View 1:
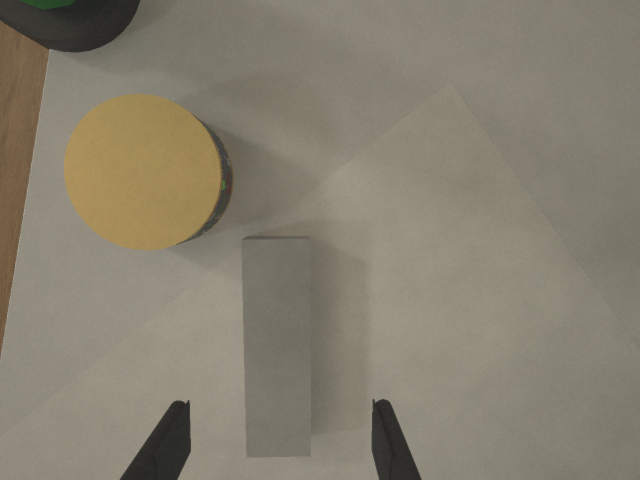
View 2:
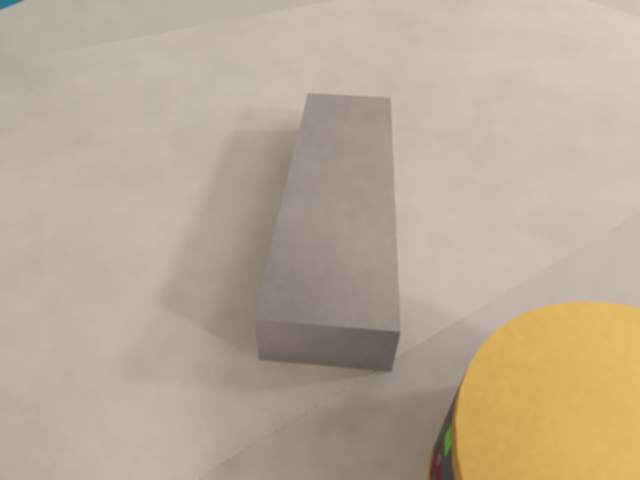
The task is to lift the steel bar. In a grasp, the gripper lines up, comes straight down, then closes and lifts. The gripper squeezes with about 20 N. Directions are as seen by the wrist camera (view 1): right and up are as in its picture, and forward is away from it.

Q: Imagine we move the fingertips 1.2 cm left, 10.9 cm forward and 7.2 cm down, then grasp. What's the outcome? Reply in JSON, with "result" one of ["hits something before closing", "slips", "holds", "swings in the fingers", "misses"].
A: {"result": "swings in the fingers"}

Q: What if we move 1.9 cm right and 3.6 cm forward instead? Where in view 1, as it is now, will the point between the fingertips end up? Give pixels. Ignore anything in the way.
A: [328, 387]

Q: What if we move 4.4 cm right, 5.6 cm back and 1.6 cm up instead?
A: [445, 478]
